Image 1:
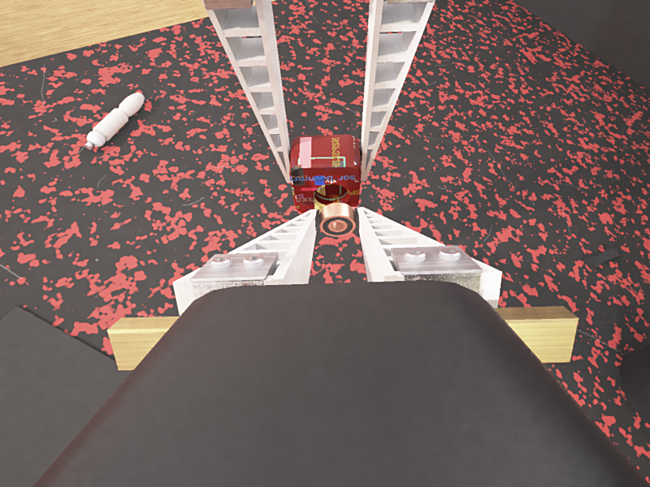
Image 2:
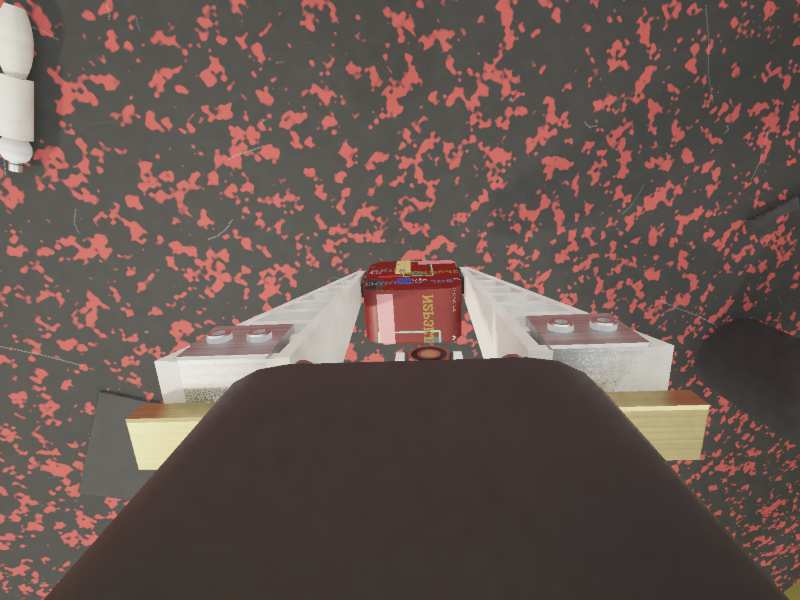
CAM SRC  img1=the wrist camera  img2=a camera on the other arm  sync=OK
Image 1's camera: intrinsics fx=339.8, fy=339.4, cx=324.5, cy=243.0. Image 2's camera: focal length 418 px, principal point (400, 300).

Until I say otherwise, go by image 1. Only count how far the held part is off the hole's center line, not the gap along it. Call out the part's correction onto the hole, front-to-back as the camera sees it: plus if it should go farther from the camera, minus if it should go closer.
+3.3 mm
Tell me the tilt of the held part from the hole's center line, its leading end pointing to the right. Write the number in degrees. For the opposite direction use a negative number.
0
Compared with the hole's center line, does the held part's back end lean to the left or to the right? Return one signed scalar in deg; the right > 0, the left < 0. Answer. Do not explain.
0
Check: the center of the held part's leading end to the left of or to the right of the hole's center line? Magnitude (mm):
Right, 3.2 mm
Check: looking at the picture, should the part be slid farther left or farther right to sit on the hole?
Farther left
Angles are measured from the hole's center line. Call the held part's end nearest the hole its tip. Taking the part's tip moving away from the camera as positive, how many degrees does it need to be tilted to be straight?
-3°
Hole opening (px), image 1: (331, 196)
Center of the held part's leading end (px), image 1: (337, 214)
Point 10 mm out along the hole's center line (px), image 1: (331, 210)
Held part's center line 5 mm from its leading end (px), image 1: (337, 221)
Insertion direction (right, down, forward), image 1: [0.00, -0.86, 0.52]
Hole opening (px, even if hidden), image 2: (420, 319)
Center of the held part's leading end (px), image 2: (428, 353)
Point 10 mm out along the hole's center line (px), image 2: (421, 339)
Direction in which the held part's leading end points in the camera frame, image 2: [-0.05, -0.96, -0.29]
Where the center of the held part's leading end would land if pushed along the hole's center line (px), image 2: (428, 322)
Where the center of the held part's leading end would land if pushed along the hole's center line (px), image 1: (336, 192)
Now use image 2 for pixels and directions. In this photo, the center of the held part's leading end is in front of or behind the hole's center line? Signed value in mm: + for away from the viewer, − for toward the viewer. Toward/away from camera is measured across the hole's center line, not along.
-3.3
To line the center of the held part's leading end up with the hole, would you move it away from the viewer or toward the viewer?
Away
